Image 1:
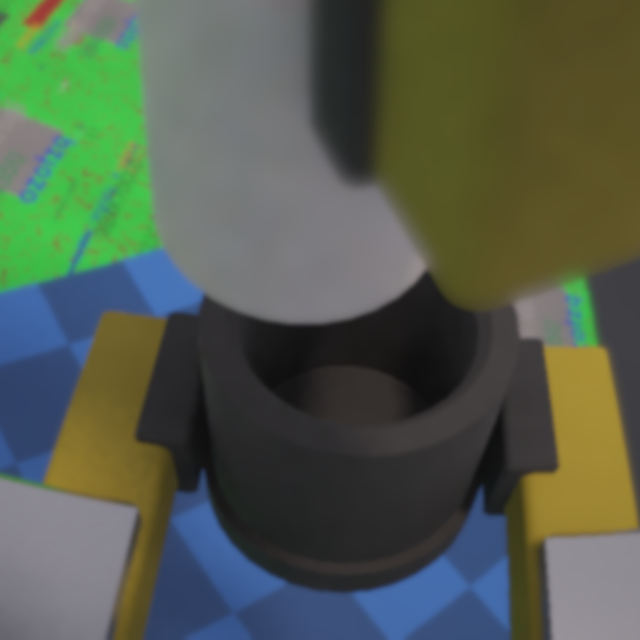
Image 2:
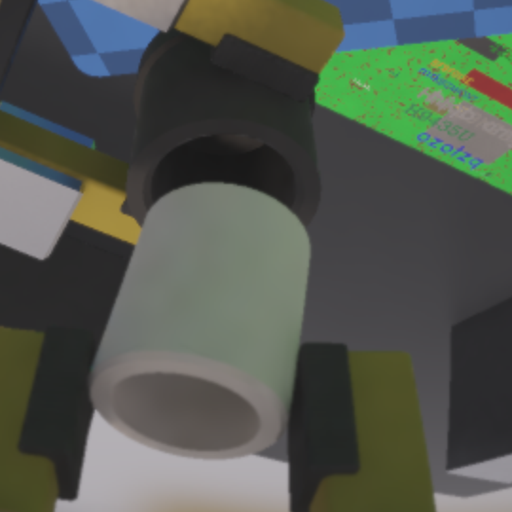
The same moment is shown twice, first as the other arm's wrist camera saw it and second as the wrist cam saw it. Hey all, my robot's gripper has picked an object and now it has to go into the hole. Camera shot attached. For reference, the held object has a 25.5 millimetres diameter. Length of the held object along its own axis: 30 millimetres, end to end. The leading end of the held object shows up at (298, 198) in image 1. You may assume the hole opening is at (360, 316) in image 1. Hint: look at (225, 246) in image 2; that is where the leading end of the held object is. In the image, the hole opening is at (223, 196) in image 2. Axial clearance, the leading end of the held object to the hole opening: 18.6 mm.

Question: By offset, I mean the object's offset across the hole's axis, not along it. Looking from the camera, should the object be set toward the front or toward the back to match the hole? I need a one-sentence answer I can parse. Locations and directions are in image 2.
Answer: It should be set toward the back.
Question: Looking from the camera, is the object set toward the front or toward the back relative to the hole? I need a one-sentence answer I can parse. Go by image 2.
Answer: It is set toward the front.
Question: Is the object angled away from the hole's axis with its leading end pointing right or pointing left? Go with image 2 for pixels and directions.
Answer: Right
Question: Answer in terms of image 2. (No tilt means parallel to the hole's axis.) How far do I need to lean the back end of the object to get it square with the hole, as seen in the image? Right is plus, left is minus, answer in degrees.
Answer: 9°
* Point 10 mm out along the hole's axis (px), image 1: (367, 250)
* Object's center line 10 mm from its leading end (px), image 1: (307, 115)
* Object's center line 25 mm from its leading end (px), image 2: (192, 384)
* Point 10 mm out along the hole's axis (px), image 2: (222, 237)
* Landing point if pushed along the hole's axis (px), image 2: (226, 165)
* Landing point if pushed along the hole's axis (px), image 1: (295, 332)
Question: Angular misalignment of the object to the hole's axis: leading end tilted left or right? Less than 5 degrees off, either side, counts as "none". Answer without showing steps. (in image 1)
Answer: none
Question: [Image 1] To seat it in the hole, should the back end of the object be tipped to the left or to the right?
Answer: left
